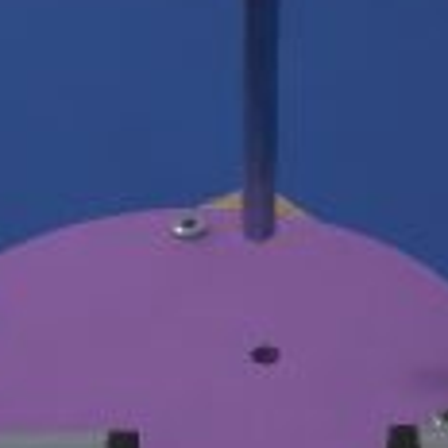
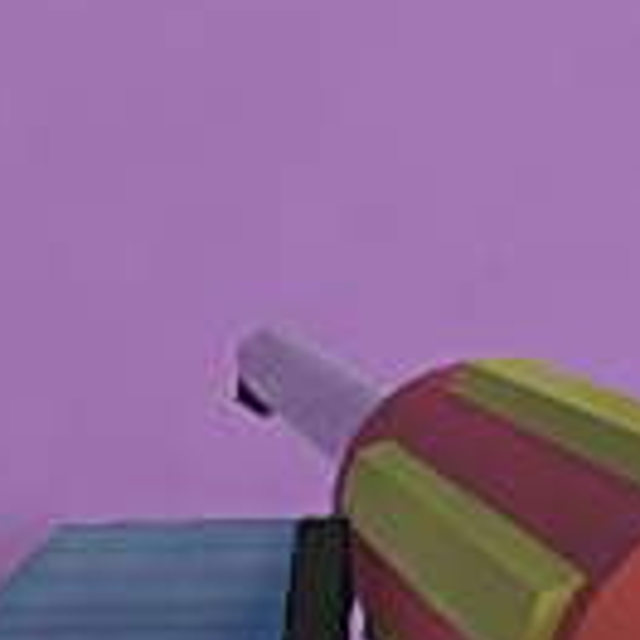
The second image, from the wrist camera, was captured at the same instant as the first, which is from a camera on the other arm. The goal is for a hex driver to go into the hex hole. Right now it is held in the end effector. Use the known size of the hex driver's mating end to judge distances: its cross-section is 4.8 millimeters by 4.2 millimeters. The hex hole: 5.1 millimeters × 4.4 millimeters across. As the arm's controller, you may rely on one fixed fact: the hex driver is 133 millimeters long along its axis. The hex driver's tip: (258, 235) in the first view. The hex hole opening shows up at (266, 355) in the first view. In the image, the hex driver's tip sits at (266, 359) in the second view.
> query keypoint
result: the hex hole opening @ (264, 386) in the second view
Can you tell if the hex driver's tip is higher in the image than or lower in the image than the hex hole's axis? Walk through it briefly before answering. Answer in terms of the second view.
Tip at (266, 359), hex hole at (264, 386)
Gap along the axis ≈ 24.3 mm
Pushed straight in, it lands at (235, 337)
Its miss has a component of 49.8 px toward the top of the picture
Scale that way ≈ 12.55 px/mm
Offset = 49.8 / 12.55 = 4.0 mm
So: Higher
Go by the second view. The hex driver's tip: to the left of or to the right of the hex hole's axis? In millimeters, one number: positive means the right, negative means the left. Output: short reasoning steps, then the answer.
Tip at (266, 359), hex hole at (264, 386)
Gap along the axis ≈ 24.3 mm
Pushed straight in, it lands at (235, 337)
Its miss has a component of 29.6 px to the left
Scale that way ≈ 12.58 px/mm
Offset = 29.6 / 12.58 = 2.4 mm
So: -2.4
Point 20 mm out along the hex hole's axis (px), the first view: (267, 243)
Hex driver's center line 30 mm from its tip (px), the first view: (260, 39)
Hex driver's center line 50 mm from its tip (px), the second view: (362, 427)
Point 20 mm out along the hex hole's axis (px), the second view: (293, 409)
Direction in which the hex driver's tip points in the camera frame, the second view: [-0.21, -0.02, 0.98]
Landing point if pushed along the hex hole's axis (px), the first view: (257, 373)
